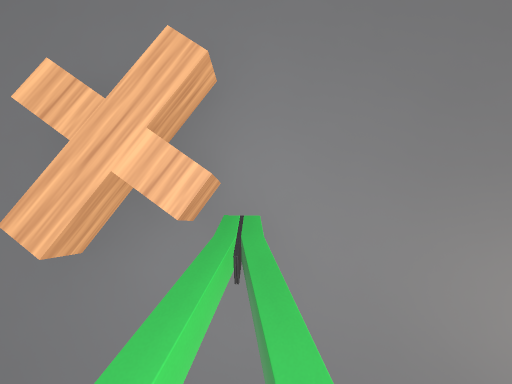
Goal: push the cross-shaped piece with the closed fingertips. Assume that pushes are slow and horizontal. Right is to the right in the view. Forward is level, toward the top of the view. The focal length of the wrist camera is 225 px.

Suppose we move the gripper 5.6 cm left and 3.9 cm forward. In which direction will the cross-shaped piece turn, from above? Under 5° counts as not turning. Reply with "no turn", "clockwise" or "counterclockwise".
no turn

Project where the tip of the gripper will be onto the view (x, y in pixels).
(149, 162)

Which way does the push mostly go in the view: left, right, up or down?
left

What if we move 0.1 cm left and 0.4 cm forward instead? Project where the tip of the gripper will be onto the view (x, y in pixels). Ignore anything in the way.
(240, 221)

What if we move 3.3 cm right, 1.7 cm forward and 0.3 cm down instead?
(298, 198)
